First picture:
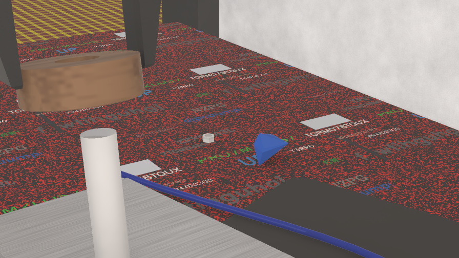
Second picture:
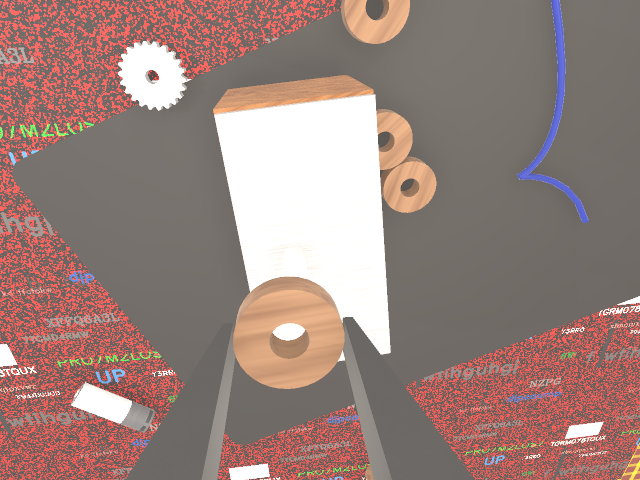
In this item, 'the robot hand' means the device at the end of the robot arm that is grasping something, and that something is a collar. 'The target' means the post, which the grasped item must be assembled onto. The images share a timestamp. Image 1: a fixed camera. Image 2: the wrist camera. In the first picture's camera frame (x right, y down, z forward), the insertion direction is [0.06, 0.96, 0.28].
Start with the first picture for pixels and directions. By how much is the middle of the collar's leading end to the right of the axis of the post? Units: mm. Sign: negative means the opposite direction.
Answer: -3.7
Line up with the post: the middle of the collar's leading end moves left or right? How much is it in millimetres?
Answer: Right, 3.7 mm
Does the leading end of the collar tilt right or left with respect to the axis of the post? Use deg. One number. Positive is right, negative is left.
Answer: 1
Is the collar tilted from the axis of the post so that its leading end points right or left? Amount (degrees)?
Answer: Right, 1 degree
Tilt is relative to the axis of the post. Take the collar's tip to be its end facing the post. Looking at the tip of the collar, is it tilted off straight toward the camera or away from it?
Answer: Toward
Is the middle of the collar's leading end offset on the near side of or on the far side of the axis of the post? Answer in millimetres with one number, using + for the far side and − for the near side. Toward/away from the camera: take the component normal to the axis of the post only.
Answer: -3.2
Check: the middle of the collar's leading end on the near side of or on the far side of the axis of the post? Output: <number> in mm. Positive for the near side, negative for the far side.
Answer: 3.2
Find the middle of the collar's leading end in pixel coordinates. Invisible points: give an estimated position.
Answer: x=82, y=99
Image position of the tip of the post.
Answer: x=98, y=133
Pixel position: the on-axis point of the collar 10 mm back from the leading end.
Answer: x=78, y=69
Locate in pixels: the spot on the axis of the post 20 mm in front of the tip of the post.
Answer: x=91, y=75
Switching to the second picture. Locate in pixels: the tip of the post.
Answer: x=298, y=302
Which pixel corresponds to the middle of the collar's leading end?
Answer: x=288, y=323
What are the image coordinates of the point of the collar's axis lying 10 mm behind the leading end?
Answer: x=289, y=336
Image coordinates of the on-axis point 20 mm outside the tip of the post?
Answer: x=300, y=329
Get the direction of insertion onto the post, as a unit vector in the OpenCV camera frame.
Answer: [-0.10, -0.36, 0.93]
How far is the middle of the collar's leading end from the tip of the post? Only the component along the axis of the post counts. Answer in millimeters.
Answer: 13.1 mm
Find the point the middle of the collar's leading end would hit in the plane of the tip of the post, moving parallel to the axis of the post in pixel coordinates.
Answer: x=287, y=307
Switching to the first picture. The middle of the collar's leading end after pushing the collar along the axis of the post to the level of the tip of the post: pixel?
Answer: x=87, y=136
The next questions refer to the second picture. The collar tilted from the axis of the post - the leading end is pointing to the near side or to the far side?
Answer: Far side
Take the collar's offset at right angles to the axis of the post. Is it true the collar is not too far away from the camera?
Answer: No
